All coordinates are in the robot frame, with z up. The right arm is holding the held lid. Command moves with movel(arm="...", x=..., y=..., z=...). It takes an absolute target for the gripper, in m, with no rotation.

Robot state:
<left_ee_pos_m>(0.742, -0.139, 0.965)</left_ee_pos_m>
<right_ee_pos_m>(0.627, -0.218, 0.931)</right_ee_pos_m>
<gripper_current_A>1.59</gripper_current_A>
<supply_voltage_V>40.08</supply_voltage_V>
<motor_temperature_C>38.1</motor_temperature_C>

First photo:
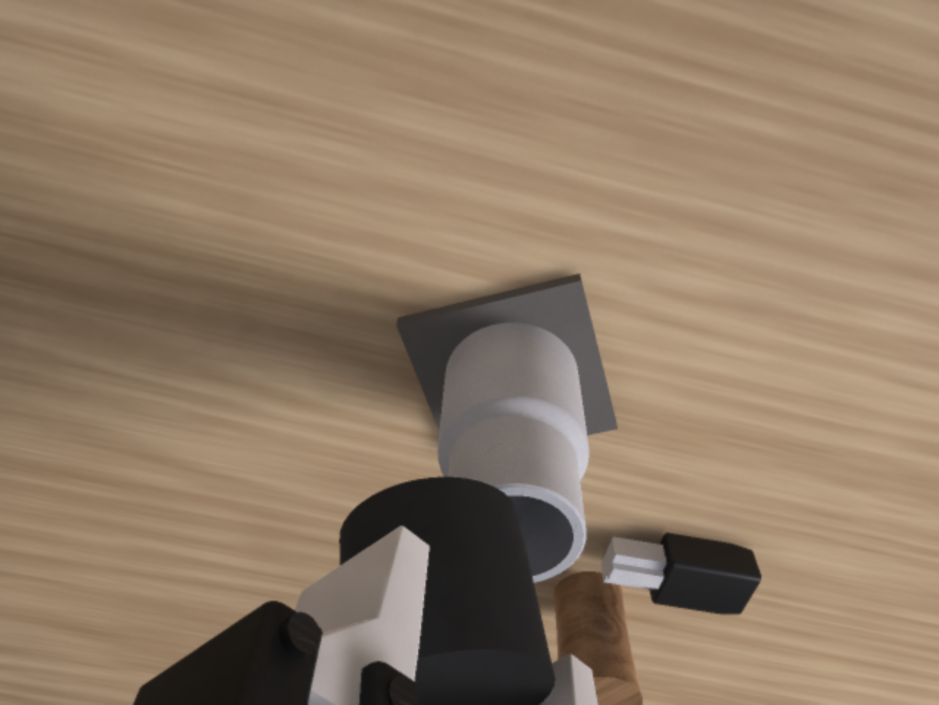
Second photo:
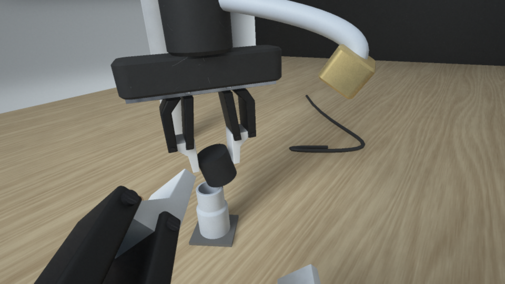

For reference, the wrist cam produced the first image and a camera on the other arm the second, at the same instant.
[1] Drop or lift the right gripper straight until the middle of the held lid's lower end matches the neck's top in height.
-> movel(arm="right", x=0.627, y=-0.218, z=0.927)
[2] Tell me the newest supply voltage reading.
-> 40.08 V
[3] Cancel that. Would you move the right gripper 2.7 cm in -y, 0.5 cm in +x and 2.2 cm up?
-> movel(arm="right", x=0.632, y=-0.245, z=0.953)
